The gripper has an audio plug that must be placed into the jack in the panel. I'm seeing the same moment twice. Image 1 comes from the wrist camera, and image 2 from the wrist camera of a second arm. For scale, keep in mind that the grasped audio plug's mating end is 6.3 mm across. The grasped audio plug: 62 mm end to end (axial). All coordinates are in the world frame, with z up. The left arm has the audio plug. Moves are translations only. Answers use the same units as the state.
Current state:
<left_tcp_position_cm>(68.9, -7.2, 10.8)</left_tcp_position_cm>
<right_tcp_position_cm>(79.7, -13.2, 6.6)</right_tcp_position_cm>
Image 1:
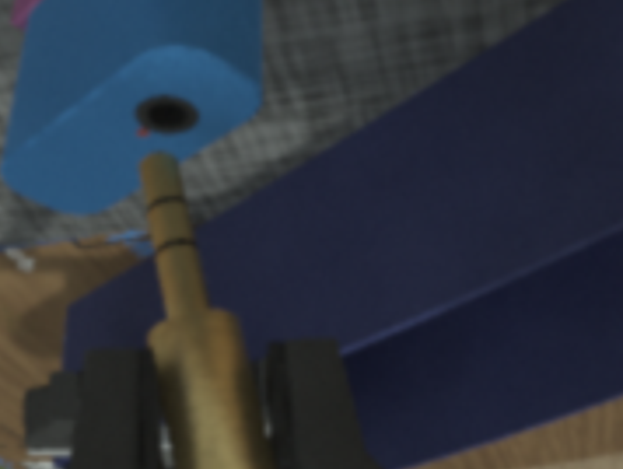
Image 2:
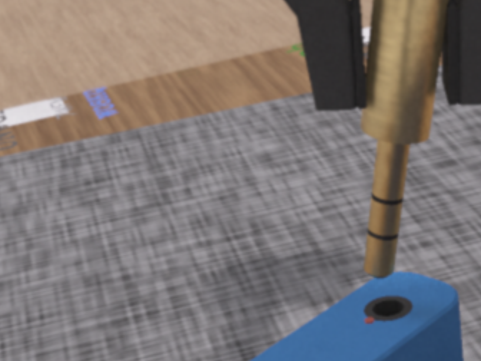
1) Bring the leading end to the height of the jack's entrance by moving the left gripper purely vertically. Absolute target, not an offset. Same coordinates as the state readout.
(68.9, -7.2, 9.9)
